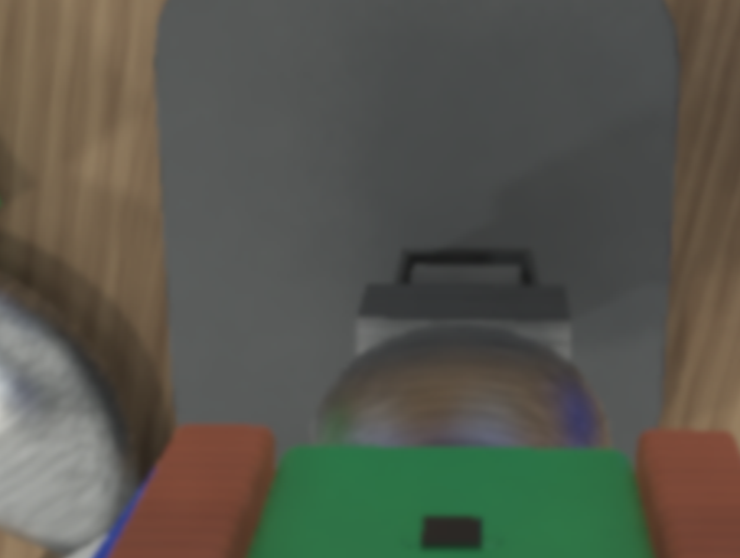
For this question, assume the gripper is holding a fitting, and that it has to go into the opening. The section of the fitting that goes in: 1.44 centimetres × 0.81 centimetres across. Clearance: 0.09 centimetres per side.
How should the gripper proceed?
It's lined up and straight, so push it straight in.

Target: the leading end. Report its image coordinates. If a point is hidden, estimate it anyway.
(466, 301)

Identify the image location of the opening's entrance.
(466, 300)

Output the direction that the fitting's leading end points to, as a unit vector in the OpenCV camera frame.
[-0.02, -0.31, 0.95]

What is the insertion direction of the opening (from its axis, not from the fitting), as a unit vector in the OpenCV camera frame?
[-0.02, -0.31, 0.95]

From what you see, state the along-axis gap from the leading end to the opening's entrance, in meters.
0.0004 m

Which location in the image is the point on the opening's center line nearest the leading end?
(466, 301)

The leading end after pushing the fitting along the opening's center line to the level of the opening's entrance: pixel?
(466, 300)
